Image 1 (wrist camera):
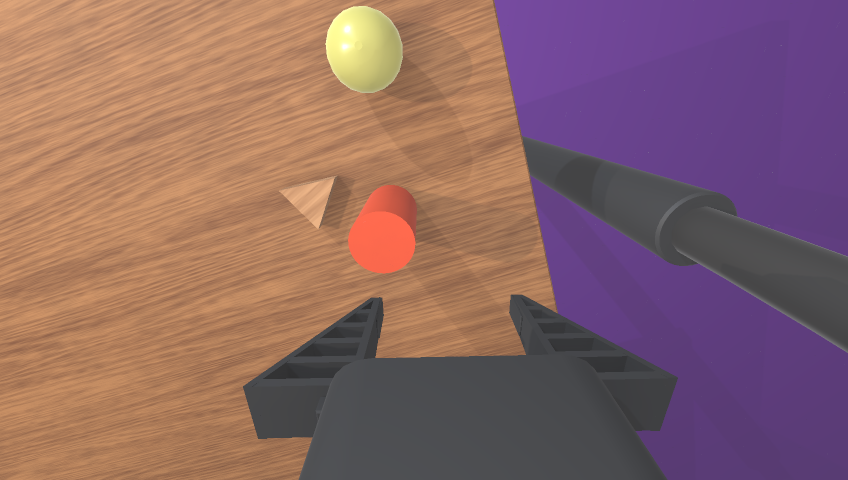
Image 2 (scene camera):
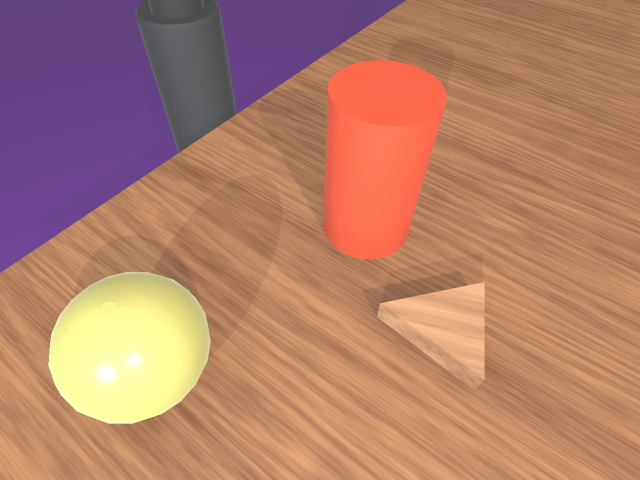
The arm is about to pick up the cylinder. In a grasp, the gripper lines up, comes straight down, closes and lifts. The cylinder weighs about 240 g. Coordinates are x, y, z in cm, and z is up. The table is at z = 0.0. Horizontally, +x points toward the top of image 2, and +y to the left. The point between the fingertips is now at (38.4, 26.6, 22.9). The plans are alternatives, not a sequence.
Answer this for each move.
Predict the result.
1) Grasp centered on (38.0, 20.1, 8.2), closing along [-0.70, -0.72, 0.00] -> It slips out as the fingers close.
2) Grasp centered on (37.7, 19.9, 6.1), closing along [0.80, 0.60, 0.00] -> It slips out as the fingers close.
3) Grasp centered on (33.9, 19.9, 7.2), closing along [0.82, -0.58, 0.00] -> It slips out as the fingers close.
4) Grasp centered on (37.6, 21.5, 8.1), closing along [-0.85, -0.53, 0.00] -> A finger hits the cylinder on the way in.
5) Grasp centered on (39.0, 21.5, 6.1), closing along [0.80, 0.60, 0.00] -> A finger hits the cylinder on the way in.
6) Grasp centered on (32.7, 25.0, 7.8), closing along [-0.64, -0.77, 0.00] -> The fingers miss it, and close on air.
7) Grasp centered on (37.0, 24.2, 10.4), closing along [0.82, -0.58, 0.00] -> The fingers miss it, and close on air.
